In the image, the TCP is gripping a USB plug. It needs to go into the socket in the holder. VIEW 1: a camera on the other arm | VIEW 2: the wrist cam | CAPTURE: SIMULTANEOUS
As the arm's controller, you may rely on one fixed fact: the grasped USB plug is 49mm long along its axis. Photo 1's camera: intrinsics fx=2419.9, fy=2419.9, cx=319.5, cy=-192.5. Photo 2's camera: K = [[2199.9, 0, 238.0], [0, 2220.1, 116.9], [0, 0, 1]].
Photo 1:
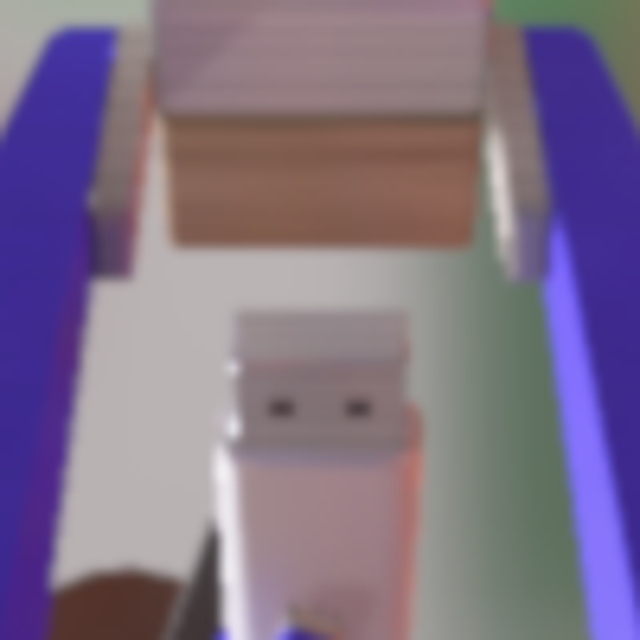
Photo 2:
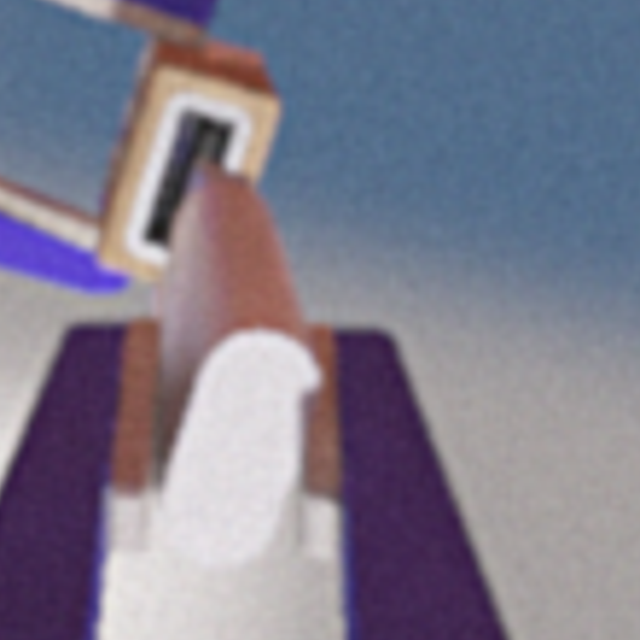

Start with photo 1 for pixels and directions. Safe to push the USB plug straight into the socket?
Yes. It's lined up and straight, so guide it straight in.
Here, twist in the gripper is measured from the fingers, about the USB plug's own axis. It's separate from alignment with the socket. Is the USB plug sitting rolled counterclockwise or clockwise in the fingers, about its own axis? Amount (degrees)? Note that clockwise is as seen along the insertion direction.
Clockwise, 16.4°
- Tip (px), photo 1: x=320, y=335
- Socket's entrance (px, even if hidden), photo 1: x=320, y=176
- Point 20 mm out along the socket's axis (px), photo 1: x=320, y=346
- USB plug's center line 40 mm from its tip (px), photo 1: x=320, y=601
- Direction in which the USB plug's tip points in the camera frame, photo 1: [0.00, -0.69, -0.72]
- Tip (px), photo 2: x=201, y=238
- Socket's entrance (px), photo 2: x=188, y=182
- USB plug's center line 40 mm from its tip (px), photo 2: x=229, y=400
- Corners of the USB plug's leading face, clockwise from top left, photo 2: x=197, y=157, x=252, y=174, x=205, y=317, x=151, y=301
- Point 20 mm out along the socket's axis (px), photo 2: x=197, y=239
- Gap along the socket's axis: 19.2 mm
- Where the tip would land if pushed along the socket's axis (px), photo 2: x=192, y=184
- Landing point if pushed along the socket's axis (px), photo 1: x=320, y=171
